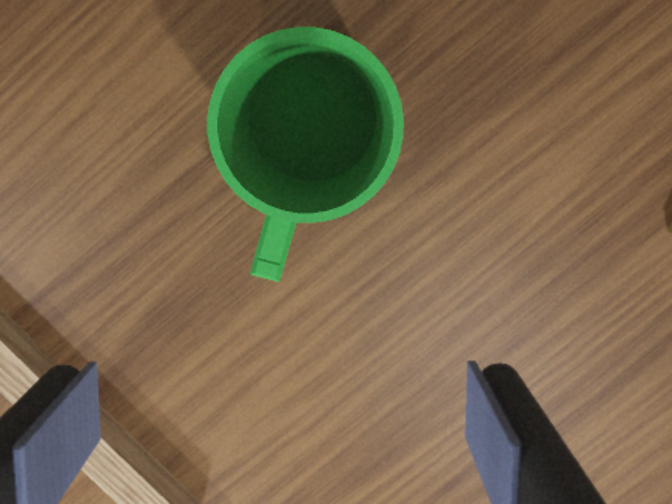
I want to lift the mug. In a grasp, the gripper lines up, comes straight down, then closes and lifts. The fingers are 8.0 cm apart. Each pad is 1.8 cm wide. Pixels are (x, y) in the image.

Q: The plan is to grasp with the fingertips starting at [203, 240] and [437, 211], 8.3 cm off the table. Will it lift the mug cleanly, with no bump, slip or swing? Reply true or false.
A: false
